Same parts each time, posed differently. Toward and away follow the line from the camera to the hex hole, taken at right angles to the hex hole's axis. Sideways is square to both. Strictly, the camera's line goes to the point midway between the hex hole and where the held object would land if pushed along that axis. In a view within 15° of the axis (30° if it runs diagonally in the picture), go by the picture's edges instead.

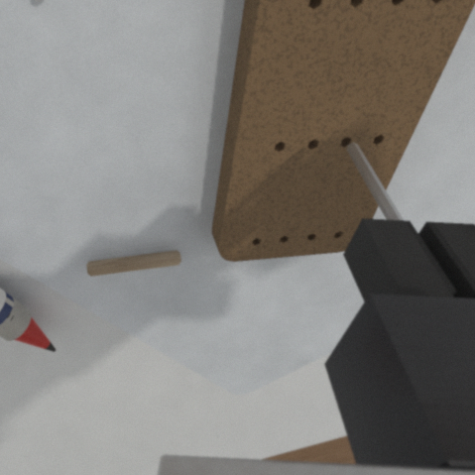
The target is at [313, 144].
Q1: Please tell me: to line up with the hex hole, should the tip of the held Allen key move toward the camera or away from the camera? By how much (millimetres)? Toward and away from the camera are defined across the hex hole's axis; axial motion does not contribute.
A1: away, 1.8 mm
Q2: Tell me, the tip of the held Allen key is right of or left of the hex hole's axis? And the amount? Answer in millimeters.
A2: right, 8.0 mm
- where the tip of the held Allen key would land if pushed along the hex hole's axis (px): [330, 124]
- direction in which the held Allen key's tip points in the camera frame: [0.02, -0.75, 0.66]

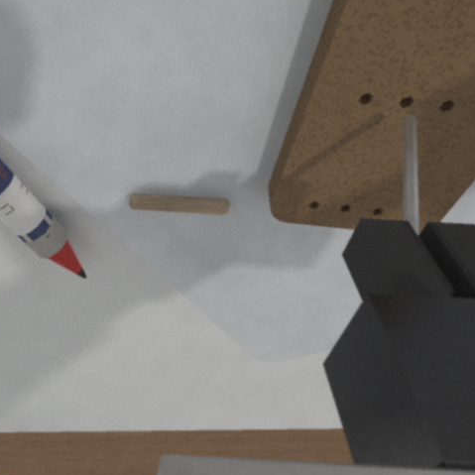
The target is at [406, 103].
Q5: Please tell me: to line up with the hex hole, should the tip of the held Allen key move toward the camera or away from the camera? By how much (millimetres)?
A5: away, 0.9 mm
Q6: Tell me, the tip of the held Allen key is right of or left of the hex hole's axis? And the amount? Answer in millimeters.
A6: left, 0.9 mm
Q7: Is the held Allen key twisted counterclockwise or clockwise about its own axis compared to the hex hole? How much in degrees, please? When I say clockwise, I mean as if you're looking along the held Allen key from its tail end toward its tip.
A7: 0 degrees
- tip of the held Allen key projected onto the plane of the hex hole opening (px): [401, 102]
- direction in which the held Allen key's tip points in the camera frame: [0.26, -0.87, 0.42]

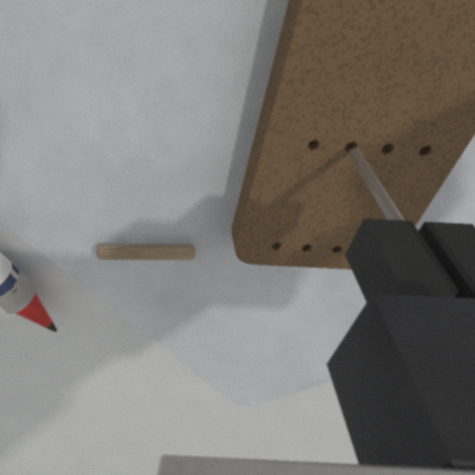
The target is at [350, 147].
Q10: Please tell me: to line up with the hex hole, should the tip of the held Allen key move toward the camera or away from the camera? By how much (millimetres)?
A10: 0.0 mm
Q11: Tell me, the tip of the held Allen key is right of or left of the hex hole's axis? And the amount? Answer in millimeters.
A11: 0.0 mm
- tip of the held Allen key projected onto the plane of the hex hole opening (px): [350, 147]
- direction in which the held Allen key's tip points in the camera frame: [0.04, -0.72, 0.69]

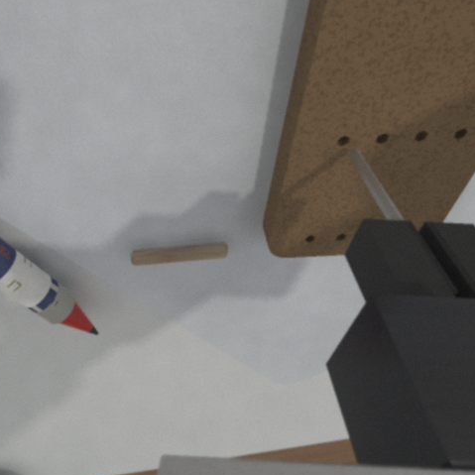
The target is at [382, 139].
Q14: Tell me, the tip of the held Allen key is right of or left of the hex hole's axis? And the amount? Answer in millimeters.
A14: left, 8.4 mm
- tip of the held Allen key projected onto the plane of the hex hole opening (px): [350, 146]
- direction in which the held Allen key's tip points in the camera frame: [0.04, -0.72, 0.69]

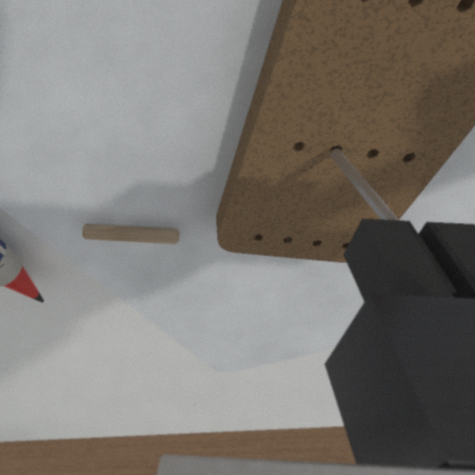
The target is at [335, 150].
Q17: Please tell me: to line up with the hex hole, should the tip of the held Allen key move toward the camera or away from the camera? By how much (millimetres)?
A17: away, 1.1 mm
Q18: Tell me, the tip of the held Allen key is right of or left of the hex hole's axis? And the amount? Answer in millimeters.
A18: left, 0.4 mm
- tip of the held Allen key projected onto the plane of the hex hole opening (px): [333, 148]
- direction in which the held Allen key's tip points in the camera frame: [-0.09, -0.72, 0.69]

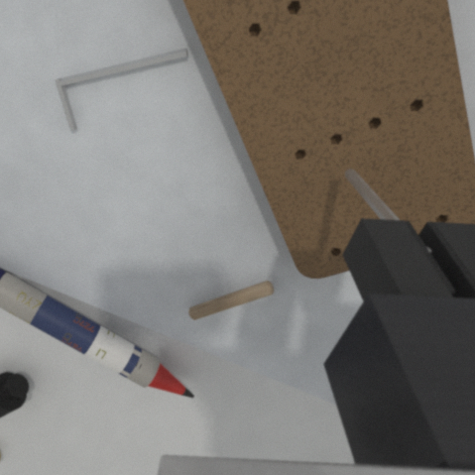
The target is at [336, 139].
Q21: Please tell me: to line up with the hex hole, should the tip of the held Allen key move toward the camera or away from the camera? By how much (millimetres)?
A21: toward, 8.4 mm
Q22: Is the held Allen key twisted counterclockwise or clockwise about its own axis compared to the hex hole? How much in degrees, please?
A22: clockwise, 18 degrees
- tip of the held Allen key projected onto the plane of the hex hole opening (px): [344, 161]
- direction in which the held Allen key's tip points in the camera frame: [0.07, -0.59, 0.80]

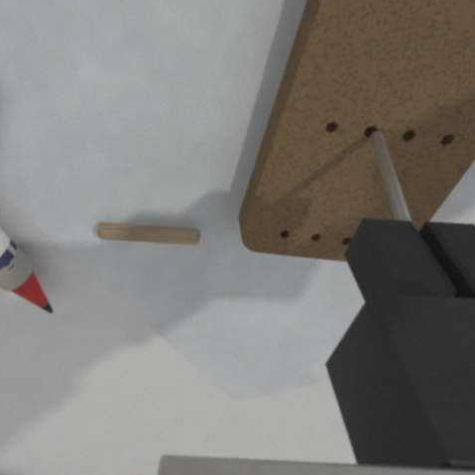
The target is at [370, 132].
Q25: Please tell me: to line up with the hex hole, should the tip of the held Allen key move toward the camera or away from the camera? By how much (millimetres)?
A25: toward, 0.9 mm
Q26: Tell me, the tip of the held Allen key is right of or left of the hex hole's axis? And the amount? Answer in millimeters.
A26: right, 0.8 mm
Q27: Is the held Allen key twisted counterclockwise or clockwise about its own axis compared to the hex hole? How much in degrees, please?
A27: counterclockwise, 4 degrees
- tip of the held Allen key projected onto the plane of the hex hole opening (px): [374, 132]
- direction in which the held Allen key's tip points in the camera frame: [0.13, -0.81, 0.57]

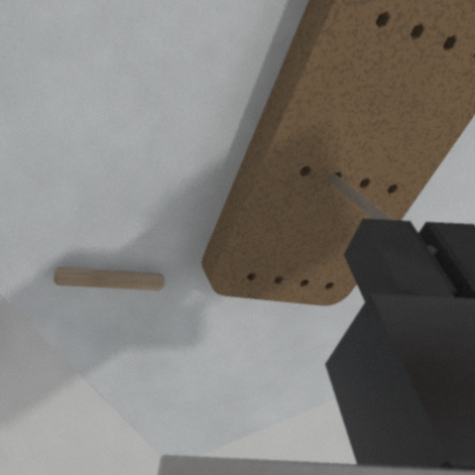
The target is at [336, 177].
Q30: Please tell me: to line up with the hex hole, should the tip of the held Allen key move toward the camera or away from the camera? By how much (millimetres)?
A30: away, 1.6 mm
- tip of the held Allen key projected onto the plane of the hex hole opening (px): [331, 177]
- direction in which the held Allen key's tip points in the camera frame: [-0.05, -0.56, 0.83]
